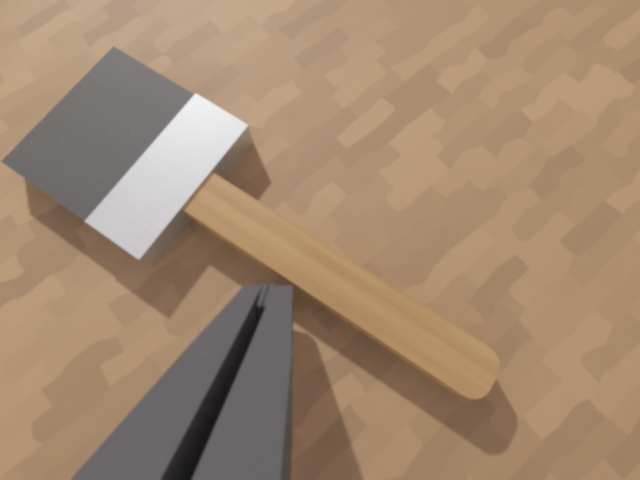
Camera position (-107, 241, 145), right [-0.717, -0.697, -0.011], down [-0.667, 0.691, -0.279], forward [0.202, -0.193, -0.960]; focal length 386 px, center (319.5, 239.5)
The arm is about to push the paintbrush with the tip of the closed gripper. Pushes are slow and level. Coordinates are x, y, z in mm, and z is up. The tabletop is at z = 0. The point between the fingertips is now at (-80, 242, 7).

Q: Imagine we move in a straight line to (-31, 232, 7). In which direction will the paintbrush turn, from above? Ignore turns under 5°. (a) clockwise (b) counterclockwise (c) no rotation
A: b

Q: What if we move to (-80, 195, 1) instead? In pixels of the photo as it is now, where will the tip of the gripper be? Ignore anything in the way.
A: (357, 217)
